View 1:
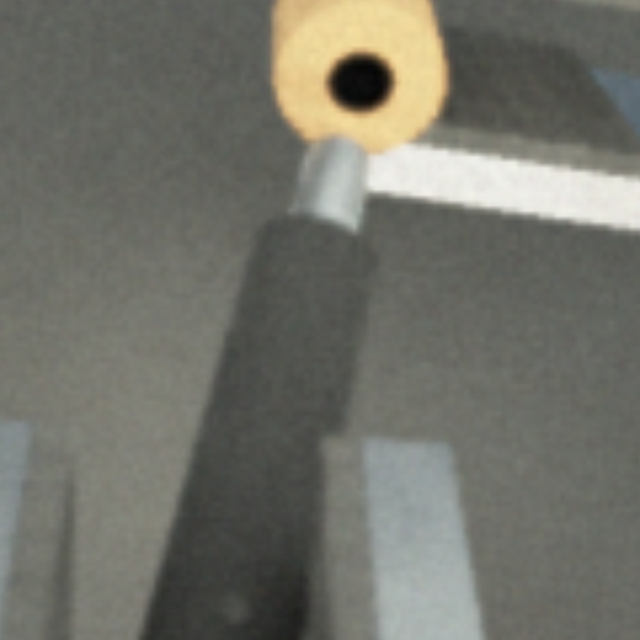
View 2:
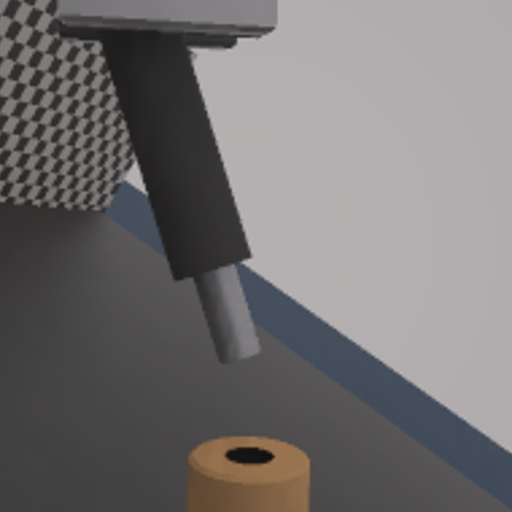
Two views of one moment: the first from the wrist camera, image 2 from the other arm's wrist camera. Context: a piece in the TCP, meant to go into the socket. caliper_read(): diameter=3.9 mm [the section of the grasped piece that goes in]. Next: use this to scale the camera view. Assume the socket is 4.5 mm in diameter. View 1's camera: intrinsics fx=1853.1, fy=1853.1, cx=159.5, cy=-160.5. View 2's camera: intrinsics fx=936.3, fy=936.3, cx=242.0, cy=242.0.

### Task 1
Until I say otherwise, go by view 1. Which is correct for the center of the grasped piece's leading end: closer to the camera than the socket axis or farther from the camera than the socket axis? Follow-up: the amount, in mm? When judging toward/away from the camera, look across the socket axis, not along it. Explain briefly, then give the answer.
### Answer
View 1: leading end at (339, 157), socket at (361, 82)
View 2: leading end at (240, 357), socket at (249, 455)
Let g be the gap along the axis, d the offset away from view 1's camera, and s the offset to the right in view 1
s ≈ -1.8 mm
In view 1 it looks 4.3 mm out along the axis: 0.44 g + 0.9 d + 0.02 s = 4.3
In view 2 it looks 8.6 mm out along the axis: 0.94 g - 0.13 d - 0.32 s = 8.6
Solving: g = 8.6 mm, d = 0.6 mm
So: 0.6 mm farther
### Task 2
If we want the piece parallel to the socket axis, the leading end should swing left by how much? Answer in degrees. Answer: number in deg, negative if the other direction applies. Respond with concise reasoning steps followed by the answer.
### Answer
Leading end at (339, 157)
30 mm back along its center line: (230, 602)
If it were straight, that would be at (371, 478)
The difference has a component of 159.6 px left
At about 21.66 px/mm, that's 159.6 / 21.66 = 7.4 mm
Its rear end leans asin(7.4 / 30) = 14° that way, so its leading end points right
So: +14
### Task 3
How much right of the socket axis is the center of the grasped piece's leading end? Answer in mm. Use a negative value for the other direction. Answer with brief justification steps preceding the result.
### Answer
Leading end at (339, 157), socket at (361, 82)
Gap along the axis ≈ 8.6 mm
Pushed straight in, it lands at (333, 93)
Its miss has a component of 28.7 px left
Scale that way ≈ 15.56 px/mm
Offset = 28.7 / 15.56 = 1.8 mm
So: -1.8
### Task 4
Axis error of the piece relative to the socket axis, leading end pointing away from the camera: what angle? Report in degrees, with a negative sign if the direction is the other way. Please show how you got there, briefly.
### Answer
Leading end at (339, 157)
30 mm back along its center line: (230, 602)
If it were straight, that would be at (371, 478)
The difference has a component of 141.2 px farther from the camera
At about 18.03 px/mm, that's 141.2 / 18.03 = 7.8 mm
Its rear end leans asin(7.8 / 30) = 15° that way, so its leading end points closer to the camera
So: -15
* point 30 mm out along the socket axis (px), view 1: (397, 352)
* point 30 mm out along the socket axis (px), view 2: (262, 119)
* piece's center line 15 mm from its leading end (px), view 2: (191, 199)
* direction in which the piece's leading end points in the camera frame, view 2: [0.30, 0.96, -0.01]
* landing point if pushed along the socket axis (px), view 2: (236, 449)
